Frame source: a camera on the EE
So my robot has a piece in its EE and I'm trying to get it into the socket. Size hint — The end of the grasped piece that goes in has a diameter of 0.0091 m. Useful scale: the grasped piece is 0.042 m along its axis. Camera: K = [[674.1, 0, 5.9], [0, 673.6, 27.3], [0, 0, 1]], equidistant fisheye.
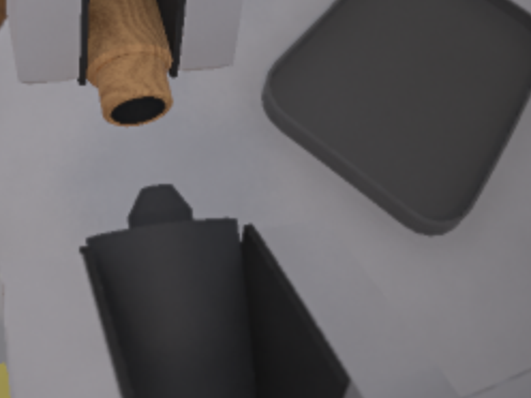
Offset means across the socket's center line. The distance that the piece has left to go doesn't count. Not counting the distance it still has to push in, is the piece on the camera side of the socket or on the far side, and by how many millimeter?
On the camera side, 9.3 mm.
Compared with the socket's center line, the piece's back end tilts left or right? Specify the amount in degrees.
Left, 4°
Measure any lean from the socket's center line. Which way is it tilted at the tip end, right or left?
right
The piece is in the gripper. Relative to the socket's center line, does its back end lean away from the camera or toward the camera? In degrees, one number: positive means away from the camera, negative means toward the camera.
11
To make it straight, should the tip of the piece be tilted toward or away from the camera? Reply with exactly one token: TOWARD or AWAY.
AWAY
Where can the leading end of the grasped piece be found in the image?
[156, 187]
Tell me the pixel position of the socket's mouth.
[138, 110]
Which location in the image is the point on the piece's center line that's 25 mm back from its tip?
[174, 363]
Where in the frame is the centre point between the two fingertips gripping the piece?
[161, 301]
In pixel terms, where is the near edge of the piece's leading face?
[156, 184]
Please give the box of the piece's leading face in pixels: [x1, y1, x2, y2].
[140, 183, 172, 190]
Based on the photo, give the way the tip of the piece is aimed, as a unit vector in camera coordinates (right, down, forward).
[-0.06, -0.91, 0.40]
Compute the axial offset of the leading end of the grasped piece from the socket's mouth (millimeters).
17.2 mm
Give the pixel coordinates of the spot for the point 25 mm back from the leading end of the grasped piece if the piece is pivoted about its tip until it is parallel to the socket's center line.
[188, 361]
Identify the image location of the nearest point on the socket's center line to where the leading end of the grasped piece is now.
[158, 208]
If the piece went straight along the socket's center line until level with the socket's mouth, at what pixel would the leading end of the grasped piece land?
[135, 83]
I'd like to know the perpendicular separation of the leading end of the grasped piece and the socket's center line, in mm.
9.3 mm
